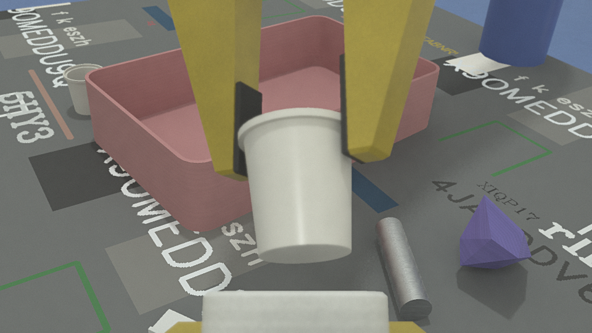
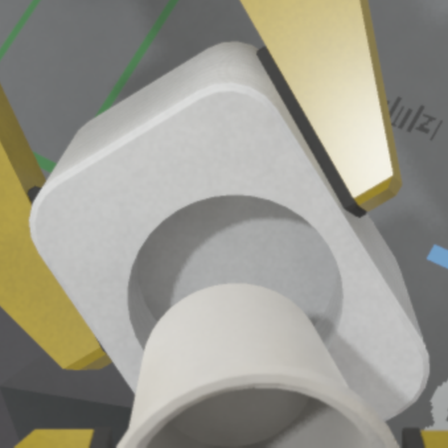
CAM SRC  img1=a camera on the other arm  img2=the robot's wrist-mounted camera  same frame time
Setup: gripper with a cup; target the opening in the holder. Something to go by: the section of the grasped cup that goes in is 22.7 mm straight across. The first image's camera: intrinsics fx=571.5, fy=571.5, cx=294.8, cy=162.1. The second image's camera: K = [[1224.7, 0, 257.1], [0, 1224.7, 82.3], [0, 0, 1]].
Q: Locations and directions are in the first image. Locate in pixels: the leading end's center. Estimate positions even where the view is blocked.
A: (305, 254)

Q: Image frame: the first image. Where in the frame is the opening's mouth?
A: (293, 296)

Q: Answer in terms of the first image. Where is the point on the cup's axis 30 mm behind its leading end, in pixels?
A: (297, 141)

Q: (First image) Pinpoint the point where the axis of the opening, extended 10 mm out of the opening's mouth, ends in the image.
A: (293, 252)

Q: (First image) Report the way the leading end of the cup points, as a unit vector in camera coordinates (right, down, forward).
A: [0.06, 0.93, -0.35]

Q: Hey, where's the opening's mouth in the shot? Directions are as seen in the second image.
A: (235, 298)

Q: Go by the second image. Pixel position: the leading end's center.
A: (233, 367)

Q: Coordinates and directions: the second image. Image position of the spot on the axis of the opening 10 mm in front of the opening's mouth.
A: (233, 328)

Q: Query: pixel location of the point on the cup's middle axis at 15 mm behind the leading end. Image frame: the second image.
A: (243, 429)

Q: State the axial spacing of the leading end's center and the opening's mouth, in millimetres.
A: 10.1 mm

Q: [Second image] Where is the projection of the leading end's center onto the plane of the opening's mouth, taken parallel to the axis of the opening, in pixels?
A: (234, 336)

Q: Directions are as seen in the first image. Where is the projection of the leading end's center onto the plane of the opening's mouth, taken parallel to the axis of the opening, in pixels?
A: (305, 296)

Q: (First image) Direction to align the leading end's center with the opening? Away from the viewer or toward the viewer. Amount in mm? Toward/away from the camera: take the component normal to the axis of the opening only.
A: Toward, 4.4 mm

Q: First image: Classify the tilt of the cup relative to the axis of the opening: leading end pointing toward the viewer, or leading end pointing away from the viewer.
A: Toward

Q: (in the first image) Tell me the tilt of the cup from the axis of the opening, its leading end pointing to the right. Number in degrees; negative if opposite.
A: +3

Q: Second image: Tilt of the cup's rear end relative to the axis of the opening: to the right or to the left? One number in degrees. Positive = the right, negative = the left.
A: +6

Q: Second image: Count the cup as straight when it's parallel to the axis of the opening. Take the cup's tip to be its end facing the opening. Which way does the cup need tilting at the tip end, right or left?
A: Right
